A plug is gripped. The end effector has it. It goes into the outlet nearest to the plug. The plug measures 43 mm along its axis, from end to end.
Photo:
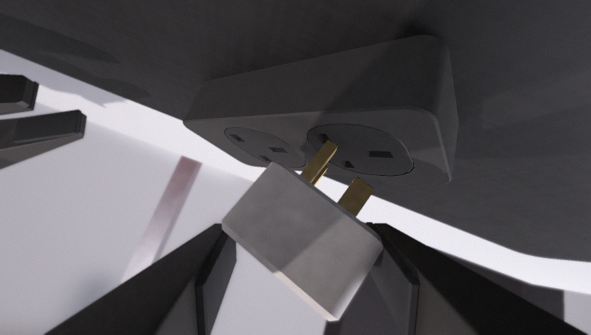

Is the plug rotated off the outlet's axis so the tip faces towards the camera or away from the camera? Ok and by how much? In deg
5 deg away
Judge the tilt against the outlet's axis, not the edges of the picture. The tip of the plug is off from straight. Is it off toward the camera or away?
away
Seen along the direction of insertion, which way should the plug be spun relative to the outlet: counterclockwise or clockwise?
It should be spun counterclockwise.
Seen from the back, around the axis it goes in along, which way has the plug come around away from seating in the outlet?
Clockwise
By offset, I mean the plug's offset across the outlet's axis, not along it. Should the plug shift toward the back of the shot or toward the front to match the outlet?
Toward the front
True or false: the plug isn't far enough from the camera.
False
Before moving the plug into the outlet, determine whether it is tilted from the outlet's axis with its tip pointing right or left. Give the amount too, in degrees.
20 deg right
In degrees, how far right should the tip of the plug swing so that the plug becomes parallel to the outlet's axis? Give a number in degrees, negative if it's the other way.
-20
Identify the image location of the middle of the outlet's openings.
(358, 153)
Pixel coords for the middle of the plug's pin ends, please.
(347, 171)
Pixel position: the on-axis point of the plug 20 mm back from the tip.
(316, 213)
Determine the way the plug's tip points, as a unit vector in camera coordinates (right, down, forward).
[0.62, -0.74, 0.28]
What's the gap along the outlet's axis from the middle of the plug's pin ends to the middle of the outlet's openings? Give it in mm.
6.7 mm
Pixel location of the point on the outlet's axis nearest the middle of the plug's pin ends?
(354, 170)
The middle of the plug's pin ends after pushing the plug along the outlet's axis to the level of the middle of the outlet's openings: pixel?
(352, 155)
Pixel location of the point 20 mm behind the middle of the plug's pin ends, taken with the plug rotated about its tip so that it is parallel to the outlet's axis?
(334, 223)
